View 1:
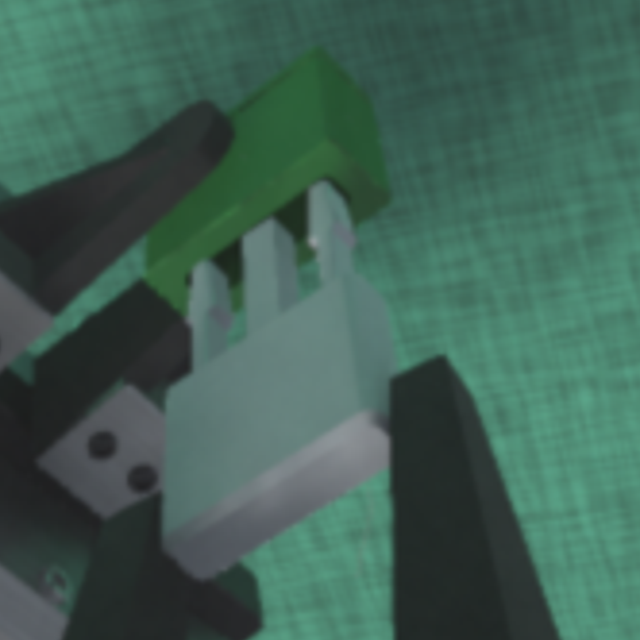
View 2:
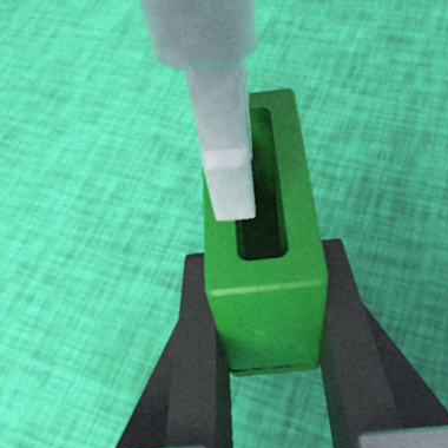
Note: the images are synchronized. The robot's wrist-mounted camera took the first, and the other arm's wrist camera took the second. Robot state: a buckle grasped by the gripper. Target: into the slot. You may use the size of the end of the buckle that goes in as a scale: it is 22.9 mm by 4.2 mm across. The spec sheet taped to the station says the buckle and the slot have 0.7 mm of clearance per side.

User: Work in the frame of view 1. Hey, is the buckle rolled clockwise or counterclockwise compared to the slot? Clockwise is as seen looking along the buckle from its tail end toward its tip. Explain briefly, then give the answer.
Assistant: Across its tip, its midline runs from (203, 278) to (334, 190)
Matched to the slot, that would run from (205, 280) to (332, 188)
So it's rolled about 2° clockwise
So: clockwise
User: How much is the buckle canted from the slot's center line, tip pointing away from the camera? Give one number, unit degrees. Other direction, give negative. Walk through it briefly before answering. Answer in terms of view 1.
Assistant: If it were straight, the buckle would be seen about 37° from end-on
It's seen about 37° from end-on
Its tail end leans 37 - 37 = 0°
So: 0
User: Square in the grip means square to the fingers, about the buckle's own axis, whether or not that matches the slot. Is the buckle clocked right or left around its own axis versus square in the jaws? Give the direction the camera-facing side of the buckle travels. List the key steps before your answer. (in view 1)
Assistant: Across its tip, its midline runs from (203, 278) to (334, 190)
Square in the fingers, that would run from (197, 272) to (340, 196)
So it's rolled about 7° left
So: left
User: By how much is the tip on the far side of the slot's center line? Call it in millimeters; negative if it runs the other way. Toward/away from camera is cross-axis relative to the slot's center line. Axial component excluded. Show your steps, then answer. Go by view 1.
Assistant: View 1: tip at (268, 234), slot at (267, 240)
View 2: tip at (233, 150), slot at (255, 175)
Let g be the gap along the axis, d the offset away from view 1's camera, and s the offset to the right in view 1
s ≈ 0.2 mm
In view 1 it looks -0.7 mm out along the axis: 0.61 g + 0.79 d = -0.7
In view 2 it looks 3.1 mm out along the axis: 0.7 g - 0.43 d + 0.57 s = 3.1
Solving: g = 2.5 mm, d = -2.8 mm
So: -2.8
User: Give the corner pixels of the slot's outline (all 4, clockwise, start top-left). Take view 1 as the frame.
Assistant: (179, 279), (327, 172), (356, 200), (208, 305)
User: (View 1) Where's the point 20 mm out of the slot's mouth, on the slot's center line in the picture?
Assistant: (274, 352)
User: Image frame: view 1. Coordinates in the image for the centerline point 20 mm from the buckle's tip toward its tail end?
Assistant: (275, 349)
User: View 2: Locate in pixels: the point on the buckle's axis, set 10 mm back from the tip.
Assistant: (223, 74)
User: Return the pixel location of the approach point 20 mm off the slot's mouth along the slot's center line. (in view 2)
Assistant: (238, 8)
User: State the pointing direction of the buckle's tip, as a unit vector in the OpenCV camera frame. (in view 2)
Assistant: [0.10, 0.53, 0.84]
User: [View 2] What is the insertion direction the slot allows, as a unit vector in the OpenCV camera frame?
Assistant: [0.10, 0.53, 0.84]
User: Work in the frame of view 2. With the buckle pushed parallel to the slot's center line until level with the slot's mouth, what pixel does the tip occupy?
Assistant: (236, 166)
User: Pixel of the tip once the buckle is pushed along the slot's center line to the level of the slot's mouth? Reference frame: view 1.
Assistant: (267, 221)
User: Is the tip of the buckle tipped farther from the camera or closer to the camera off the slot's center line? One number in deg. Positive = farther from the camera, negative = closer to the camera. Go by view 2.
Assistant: 0
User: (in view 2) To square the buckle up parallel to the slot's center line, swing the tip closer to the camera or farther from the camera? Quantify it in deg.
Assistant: 0 deg
